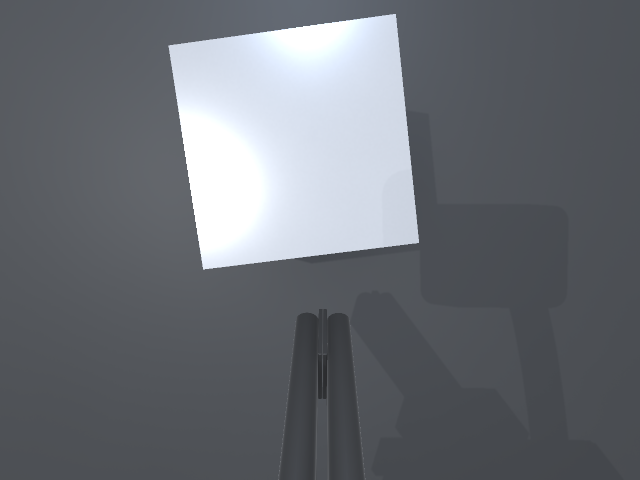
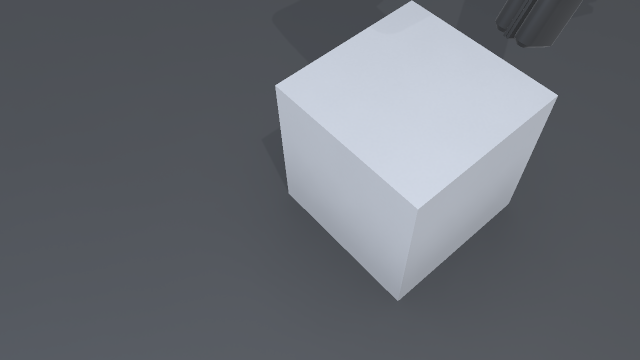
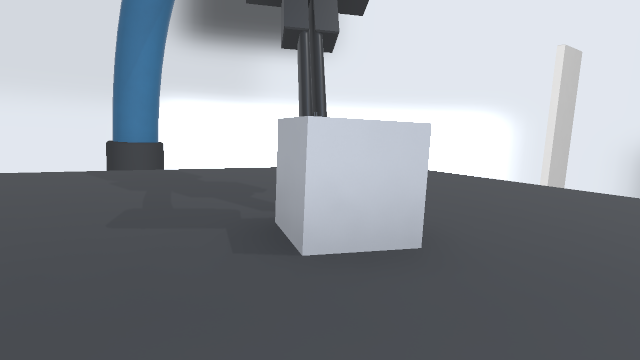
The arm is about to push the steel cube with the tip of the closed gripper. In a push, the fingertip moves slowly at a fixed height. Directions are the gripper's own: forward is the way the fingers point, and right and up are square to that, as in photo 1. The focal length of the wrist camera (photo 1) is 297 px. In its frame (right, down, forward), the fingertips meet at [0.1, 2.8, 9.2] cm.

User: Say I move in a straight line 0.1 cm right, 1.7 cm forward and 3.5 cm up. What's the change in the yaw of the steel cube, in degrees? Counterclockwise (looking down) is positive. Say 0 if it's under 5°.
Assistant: 6

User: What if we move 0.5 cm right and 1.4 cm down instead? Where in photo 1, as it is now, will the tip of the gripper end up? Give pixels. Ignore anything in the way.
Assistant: [338, 361]

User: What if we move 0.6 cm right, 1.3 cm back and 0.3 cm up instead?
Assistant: [344, 362]
